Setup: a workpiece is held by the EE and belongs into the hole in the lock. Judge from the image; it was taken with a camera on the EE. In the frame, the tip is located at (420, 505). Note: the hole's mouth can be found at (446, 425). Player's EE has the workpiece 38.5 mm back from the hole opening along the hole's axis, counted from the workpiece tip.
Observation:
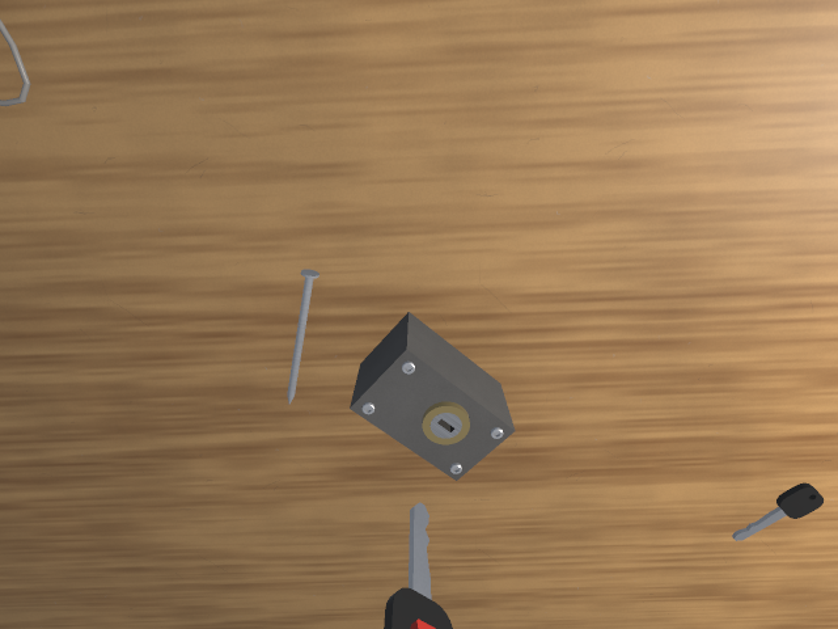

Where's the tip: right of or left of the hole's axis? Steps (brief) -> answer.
Tip at (420, 505), hole at (446, 425)
Gap along the axis ≈ 38.5 mm
Pushed straight in, it lands at (419, 429)
Its miss has a component of 26.3 px left
Scale that way ≈ 2.47 px/mm
Offset = 26.3 / 2.47 = 10.6 mm
Answer: left
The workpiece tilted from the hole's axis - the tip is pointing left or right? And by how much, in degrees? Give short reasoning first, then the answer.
Tip at (420, 505)
30 mm back along its center line: (420, 596)
If it were straight, that would be at (420, 596)
The difference has a component of 0.0 px right
At about 3.79 px/mm, that's 0.0 / 3.79 = 0.0 mm
Its back end leans asin(0.0 / 30) = 0° that way
Answer: 0°
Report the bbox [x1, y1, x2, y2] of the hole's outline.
[437, 418, 455, 432]
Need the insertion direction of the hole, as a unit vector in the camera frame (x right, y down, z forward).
[0.00, -0.40, 0.91]
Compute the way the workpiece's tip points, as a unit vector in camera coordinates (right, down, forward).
[0.00, -0.40, 0.91]
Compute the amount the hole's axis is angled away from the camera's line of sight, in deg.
38°
